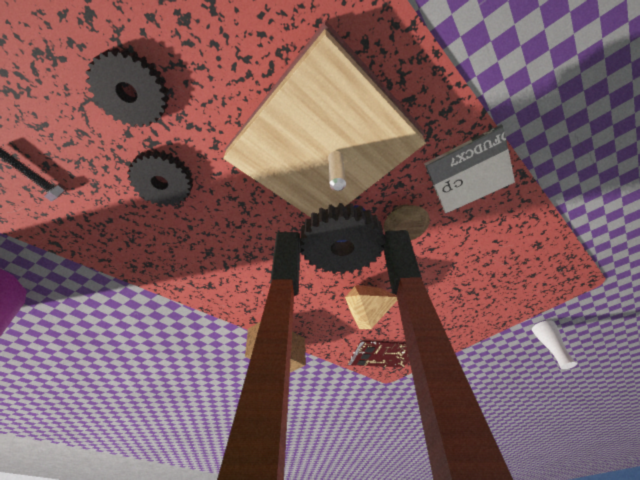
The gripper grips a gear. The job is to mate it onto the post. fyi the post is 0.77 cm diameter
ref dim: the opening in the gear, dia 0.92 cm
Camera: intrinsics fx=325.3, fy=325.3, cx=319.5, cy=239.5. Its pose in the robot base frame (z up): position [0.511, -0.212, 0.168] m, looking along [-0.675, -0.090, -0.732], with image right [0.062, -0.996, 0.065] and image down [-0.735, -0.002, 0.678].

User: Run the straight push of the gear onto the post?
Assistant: Yes. It's lined up and straight, so slide it straight on.
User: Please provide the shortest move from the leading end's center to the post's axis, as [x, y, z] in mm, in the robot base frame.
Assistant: [0.1, -0.1, 0.0]
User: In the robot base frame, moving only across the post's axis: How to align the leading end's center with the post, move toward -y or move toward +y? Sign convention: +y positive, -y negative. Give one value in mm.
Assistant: -0.1
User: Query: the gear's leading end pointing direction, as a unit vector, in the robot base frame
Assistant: [0.06, -0.05, -1.00]
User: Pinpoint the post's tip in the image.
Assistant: (338, 186)
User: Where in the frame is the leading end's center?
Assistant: (341, 234)
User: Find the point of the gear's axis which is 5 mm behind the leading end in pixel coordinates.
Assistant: (342, 243)
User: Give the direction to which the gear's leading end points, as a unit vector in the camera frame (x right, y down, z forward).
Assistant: [-0.01, -0.72, 0.69]
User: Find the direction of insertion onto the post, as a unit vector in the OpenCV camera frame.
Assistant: [-0.01, -0.72, 0.69]
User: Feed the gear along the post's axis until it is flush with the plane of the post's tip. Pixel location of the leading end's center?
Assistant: (337, 186)
